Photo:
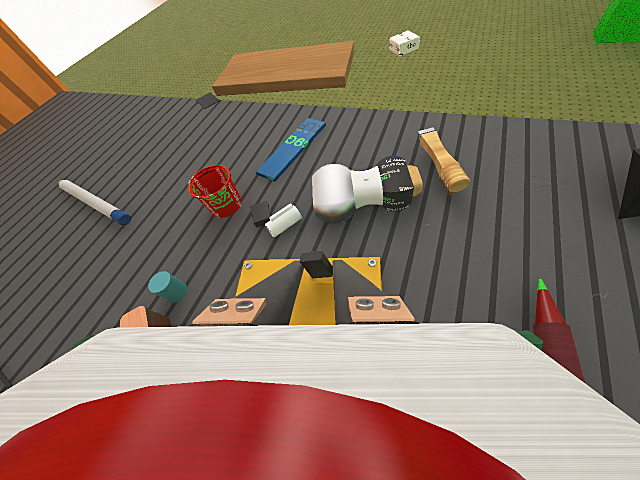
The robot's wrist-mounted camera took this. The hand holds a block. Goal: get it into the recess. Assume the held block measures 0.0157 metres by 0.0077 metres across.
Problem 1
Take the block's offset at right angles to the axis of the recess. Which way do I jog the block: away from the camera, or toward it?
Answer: away

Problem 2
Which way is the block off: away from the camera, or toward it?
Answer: toward

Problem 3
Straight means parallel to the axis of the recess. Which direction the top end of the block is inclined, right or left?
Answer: It is inclined to the left.

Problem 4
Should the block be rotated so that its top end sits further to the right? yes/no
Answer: yes

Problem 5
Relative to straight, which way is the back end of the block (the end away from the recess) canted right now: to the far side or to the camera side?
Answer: Far side

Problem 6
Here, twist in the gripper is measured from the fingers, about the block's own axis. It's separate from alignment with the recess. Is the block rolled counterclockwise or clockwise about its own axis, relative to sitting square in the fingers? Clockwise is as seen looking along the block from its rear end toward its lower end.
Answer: clockwise
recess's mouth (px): (324, 274)
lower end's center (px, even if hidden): (322, 273)
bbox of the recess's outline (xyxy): [310, 267, 337, 281]
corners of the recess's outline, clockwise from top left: (311, 267), (337, 267), (337, 281), (310, 281)
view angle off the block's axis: 41°
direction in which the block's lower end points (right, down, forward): [0.39, 0.62, 0.68]
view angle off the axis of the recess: 27°
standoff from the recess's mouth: 6.4 mm
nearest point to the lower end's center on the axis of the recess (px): (322, 270)
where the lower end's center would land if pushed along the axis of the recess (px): (324, 277)
